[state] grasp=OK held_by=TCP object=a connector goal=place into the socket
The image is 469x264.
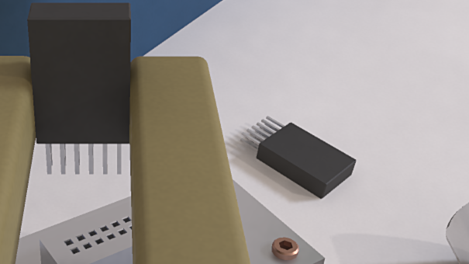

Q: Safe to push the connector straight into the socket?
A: Not yet. Twist the connector 30.7 deg counterclockwise, as seen from its back end. Move the connector 2.9 mm right and 3.7 mm toward the camera. Then slide it straight in.

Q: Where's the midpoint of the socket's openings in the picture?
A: (101, 234)

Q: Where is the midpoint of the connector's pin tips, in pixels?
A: (84, 168)

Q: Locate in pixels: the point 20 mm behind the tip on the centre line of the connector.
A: (81, 74)

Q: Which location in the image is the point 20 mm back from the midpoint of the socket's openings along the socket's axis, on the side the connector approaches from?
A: (100, 148)

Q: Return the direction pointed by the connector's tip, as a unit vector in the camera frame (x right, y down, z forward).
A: [0.01, 0.83, 0.56]

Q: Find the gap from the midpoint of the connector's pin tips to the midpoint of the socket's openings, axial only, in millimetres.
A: 12.9

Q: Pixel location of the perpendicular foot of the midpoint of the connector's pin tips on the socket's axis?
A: (100, 180)

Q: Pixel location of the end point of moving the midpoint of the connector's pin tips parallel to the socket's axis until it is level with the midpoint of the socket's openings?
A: (86, 221)
